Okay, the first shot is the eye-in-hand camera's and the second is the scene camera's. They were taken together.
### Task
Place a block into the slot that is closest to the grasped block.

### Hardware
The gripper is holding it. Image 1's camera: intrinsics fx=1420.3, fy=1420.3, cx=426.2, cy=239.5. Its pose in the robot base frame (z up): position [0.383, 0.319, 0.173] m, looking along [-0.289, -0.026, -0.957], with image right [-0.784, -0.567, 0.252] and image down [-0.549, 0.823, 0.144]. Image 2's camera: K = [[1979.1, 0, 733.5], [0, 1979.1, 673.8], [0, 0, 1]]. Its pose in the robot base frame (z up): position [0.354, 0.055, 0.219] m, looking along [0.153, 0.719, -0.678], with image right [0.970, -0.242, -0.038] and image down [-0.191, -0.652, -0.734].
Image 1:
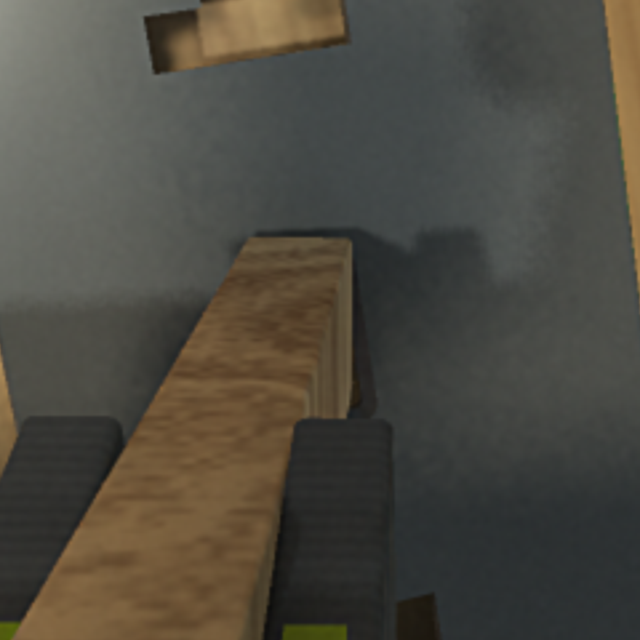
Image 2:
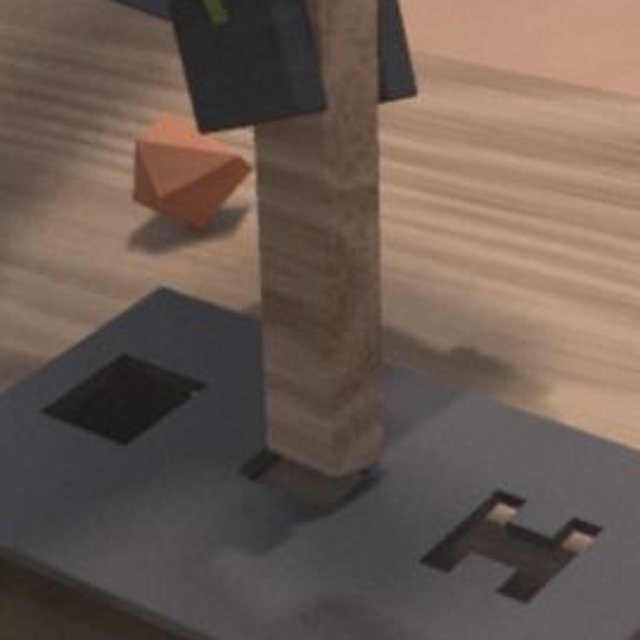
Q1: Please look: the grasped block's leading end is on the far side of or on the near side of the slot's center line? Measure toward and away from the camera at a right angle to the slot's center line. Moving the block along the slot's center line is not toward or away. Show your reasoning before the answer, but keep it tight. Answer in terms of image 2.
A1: Image 2: tip at (325, 457), slot at (307, 467)
Image 1: tip at (300, 312), slot at (302, 346)
Let g be the gap along the axis, d the offset away from image 2's camera, and s the offset to the right in image 2
s ≈ 3.1 mm
In image 2 it looks 1.1 mm out along the axis: 0.82 g + 0.58 d = 1.1
In image 1 it looks 2.1 mm across the axis (right is positive): -0.94 d - 0.35 s = 2.1
Solving: g = 3.7 mm, d = -3.4 mm
Final answer: near side
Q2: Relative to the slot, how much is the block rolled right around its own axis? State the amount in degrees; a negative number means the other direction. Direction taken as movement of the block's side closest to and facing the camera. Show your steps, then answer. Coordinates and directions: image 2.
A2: Across its tip, its midline runs from (301, 464) to (348, 450)
Matched to the slot, that would run from (304, 466) to (345, 448)
So it's rolled about 8° left
Final answer: -8
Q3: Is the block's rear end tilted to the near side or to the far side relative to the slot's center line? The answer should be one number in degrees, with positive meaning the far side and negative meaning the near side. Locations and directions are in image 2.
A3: 13
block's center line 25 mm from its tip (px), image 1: (273, 390)
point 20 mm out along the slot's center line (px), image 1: (337, 391)
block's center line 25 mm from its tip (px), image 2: (321, 310)
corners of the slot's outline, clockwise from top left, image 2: (245, 471), (291, 434), (370, 464), (325, 502)
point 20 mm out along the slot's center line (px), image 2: (285, 367)
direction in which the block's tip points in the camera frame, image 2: [-0.07, 0.88, 0.47]
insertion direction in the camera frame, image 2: [0.04, 0.73, 0.68]
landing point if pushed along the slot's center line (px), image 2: (329, 475)
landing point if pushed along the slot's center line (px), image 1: (294, 305)
